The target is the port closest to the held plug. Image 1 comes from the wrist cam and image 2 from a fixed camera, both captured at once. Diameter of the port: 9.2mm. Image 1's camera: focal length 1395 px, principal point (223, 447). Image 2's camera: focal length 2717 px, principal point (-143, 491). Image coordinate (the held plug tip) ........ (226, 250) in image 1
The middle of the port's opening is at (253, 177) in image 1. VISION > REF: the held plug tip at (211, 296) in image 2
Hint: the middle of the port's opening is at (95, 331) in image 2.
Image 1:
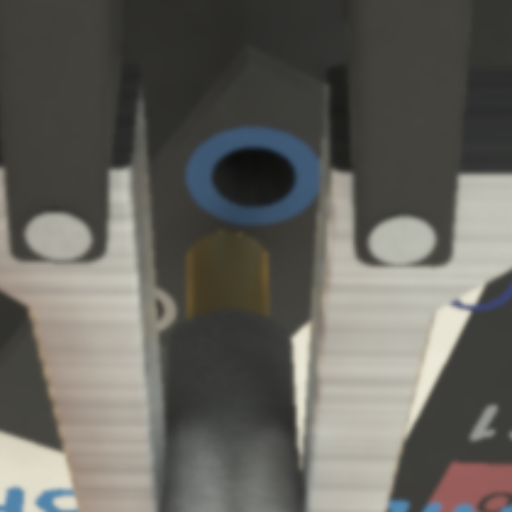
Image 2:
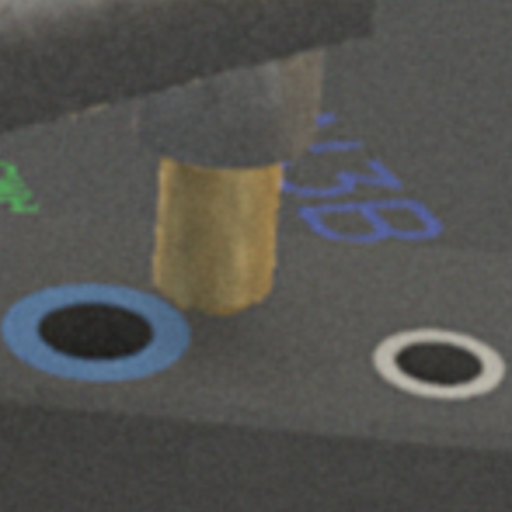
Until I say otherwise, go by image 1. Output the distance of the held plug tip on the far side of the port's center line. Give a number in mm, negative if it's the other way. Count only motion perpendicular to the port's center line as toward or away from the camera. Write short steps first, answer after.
Image 1: leading end at (226, 250), port at (253, 177)
Image 2: leading end at (211, 296), port at (95, 331)
Let g be the gap along the axis, d the offset away from image 1's camera, and s the offset to the right in image 1
s ≈ -2.8 mm
In image 1 it looks 8.0 mm out along the axis: 0.71 g + 0.71 d + 0.01 s = 8.0
In image 2 it looks 8.7 mm across the axis (right is positive): 0.89 d - 0.46 s = 8.7
Solving: g = 3.0 mm, d = 8.3 mm
So: 8.3
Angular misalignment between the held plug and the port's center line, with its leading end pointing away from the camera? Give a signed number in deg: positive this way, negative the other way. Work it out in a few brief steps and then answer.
If it were straight, the held plug would be seen about 48° from end-on
It's seen about 48° from end-on
Its back end leans 48 - 48 = 0°
So: 0
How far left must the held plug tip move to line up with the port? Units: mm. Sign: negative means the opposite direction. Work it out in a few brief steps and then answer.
Leading end at (226, 250), port at (253, 177)
Gap along the axis ≈ 3.0 mm
Pushed straight in, it lands at (227, 230)
Its miss has a component of 25.4 px left
Scale that way ≈ 9.13 px/mm
Offset = 25.4 / 9.13 = 2.8 mm
So: -2.8
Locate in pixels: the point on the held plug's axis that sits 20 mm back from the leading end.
(230, 396)
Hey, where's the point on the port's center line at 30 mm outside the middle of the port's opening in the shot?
(250, 403)
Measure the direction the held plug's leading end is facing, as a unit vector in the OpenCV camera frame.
[-0.02, -0.83, 0.55]
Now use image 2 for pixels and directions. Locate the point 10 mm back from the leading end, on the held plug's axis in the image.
(220, 179)
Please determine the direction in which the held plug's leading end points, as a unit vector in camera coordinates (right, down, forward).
[0.00, 0.85, 0.53]
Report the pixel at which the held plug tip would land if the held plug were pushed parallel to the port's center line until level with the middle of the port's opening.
(208, 329)
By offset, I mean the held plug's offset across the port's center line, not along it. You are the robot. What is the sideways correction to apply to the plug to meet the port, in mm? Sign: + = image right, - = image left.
-8.7 mm
